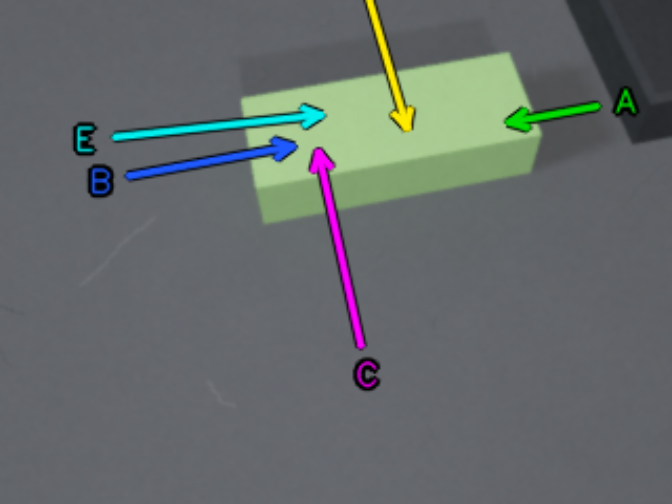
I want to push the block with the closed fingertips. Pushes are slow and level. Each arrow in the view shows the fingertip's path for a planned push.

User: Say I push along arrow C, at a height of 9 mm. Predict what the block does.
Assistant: It slides, and turns clockwise by about 25° (seen from above).
